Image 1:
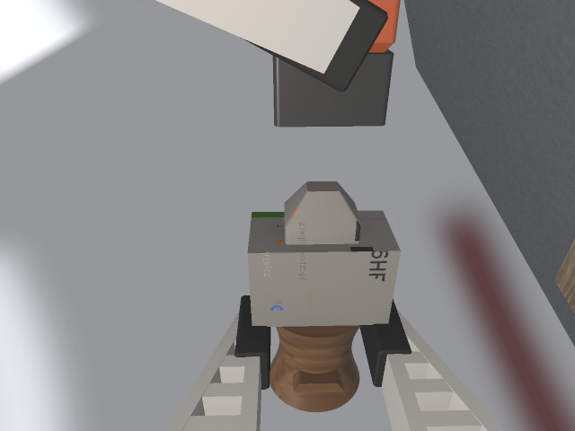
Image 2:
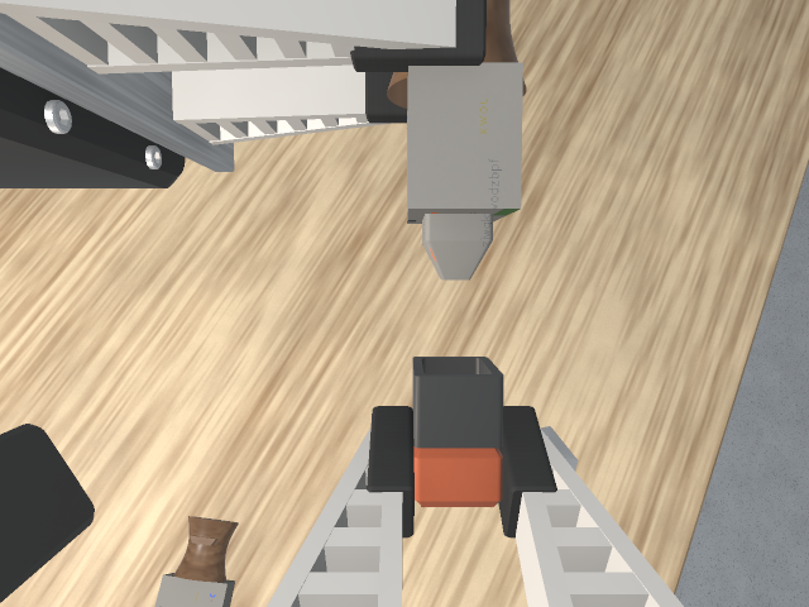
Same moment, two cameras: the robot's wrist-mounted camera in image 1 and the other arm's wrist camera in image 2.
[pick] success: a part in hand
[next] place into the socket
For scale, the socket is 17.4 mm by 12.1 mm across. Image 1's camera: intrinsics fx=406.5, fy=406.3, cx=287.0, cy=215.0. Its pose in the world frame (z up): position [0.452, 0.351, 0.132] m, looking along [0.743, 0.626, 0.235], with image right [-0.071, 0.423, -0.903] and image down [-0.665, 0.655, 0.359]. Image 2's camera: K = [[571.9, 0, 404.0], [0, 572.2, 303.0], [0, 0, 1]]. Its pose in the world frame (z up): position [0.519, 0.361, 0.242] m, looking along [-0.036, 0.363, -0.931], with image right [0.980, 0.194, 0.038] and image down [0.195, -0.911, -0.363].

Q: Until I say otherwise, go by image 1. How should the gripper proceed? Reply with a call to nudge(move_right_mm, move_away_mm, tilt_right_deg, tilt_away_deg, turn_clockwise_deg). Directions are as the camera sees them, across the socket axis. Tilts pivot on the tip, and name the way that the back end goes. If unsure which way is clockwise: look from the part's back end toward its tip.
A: nudge(0.0, 0.0, 0, 0, 0)
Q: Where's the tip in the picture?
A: [322, 186]
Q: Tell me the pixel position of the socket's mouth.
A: [326, 114]
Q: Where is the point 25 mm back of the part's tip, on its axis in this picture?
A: [318, 273]
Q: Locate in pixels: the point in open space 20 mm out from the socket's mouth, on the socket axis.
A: [322, 200]
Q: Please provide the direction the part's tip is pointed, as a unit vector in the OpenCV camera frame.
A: [0.00, -0.86, -0.51]
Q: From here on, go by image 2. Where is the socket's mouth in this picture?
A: [454, 365]
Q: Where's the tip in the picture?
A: [454, 279]
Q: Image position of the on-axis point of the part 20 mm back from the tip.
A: [455, 172]
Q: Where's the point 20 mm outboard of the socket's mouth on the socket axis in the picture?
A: [454, 260]
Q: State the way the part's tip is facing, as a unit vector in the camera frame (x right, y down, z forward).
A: [0.00, 1.00, 0.07]
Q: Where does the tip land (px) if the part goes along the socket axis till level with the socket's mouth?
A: [454, 365]
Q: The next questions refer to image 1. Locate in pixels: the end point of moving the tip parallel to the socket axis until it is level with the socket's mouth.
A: [326, 114]
